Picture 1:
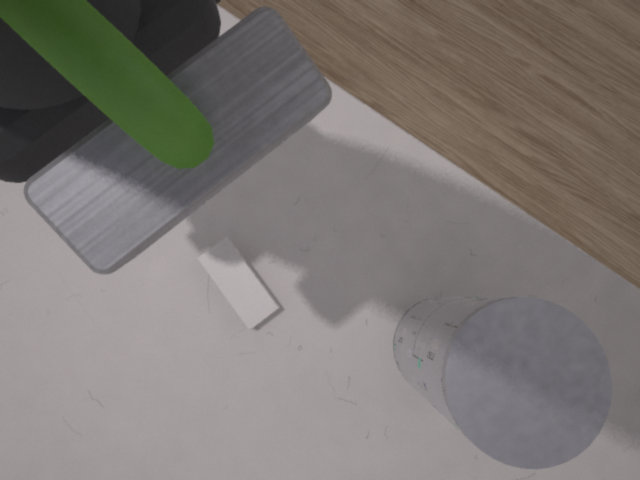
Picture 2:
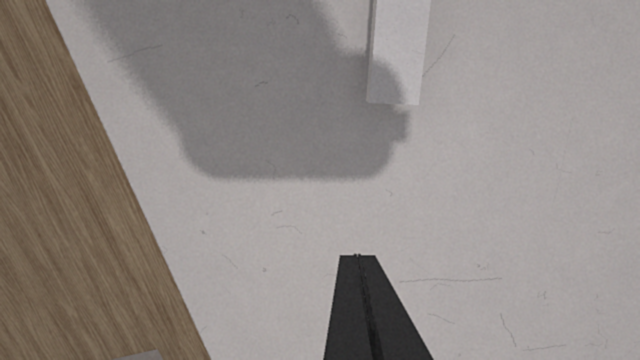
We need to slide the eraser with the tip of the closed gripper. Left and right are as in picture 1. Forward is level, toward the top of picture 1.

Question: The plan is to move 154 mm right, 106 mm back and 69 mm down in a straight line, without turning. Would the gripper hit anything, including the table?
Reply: Yes.
